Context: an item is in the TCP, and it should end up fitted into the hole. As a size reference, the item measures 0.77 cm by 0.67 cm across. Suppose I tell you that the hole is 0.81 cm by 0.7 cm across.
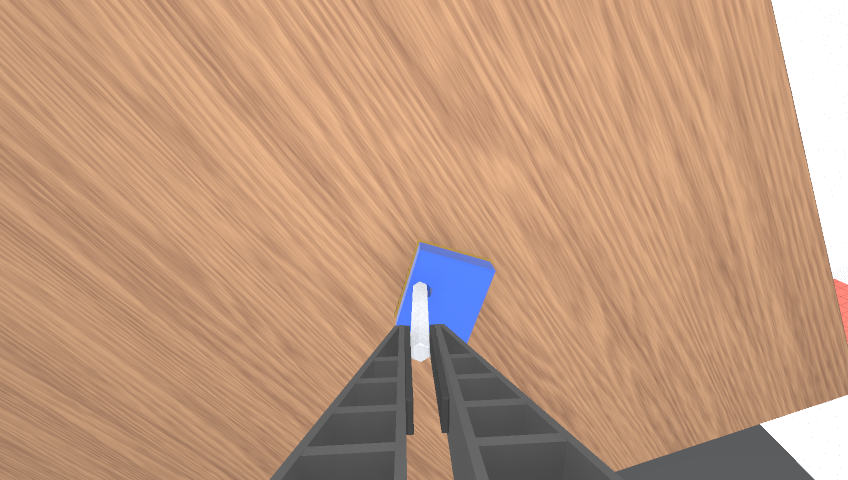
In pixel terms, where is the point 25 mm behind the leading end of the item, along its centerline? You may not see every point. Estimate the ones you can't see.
(420,313)

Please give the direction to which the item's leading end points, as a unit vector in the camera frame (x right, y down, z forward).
[0.00, -0.30, 0.95]

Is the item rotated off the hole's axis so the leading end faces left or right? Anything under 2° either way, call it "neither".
neither

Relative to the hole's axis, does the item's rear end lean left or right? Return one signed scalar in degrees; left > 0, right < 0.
0

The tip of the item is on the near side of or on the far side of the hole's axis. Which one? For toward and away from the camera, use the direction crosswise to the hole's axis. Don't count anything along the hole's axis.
near side

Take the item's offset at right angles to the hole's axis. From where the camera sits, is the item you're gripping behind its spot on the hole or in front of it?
In front

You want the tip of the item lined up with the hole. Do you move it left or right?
right

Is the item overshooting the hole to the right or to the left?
left

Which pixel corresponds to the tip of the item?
(420,288)

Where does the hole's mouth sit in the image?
(424,291)

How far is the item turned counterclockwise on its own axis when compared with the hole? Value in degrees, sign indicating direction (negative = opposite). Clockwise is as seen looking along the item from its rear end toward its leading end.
22

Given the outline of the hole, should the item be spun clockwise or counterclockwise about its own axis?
clockwise

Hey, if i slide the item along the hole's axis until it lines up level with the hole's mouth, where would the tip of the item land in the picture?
(420,288)

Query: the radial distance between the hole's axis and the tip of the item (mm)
3
